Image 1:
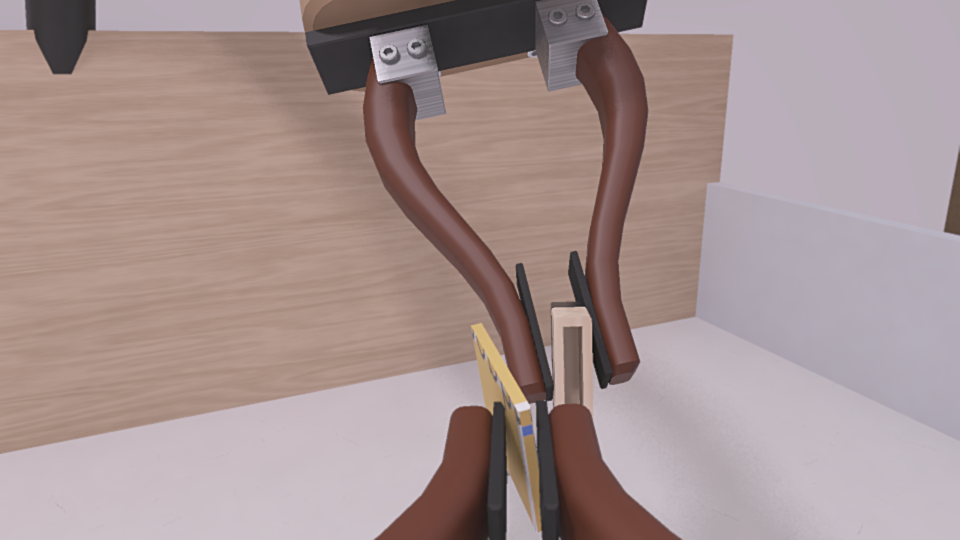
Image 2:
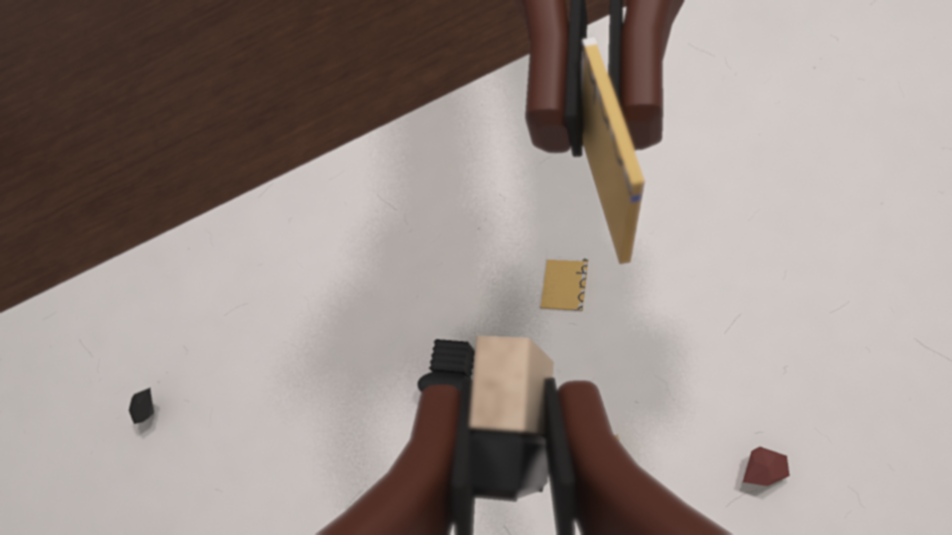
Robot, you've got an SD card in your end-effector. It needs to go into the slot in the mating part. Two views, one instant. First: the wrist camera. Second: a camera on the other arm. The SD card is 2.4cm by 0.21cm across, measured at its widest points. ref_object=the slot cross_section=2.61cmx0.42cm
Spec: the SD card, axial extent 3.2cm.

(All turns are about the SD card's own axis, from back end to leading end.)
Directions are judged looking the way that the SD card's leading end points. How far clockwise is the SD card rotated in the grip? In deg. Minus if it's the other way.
-6.3

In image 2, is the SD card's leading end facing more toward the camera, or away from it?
Toward

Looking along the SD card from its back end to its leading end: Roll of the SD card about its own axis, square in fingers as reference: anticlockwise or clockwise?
Anticlockwise

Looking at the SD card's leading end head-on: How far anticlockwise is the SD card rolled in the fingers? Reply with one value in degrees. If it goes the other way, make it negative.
-6.3

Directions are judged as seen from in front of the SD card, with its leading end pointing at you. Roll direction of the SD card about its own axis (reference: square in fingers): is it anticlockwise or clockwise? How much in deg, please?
Clockwise, 6.3 degrees
